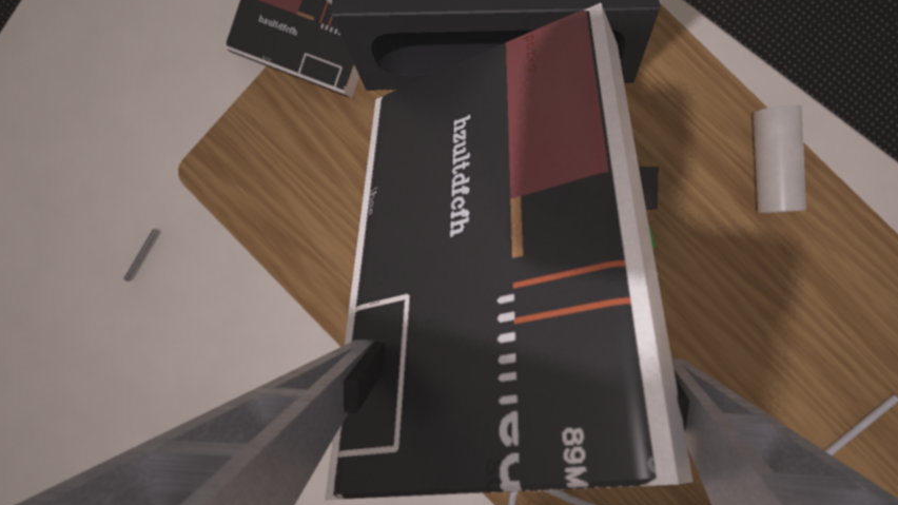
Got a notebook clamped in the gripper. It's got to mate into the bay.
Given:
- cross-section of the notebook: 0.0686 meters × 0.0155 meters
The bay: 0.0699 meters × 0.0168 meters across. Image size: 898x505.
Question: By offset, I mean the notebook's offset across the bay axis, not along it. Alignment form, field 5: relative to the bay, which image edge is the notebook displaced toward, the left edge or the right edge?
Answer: Left edge
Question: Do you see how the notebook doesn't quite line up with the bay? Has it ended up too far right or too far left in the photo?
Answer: It's ended up too far left.
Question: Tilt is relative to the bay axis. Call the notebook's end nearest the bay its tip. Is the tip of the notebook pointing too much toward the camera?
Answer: No
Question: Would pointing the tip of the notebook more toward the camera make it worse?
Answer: No
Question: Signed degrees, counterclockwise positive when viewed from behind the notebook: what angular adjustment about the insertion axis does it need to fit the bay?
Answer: -27
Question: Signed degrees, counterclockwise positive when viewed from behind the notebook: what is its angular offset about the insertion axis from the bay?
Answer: +27
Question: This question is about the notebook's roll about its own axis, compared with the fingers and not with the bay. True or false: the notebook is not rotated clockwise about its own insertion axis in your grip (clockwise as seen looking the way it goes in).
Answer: True
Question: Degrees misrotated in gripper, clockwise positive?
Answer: -28°
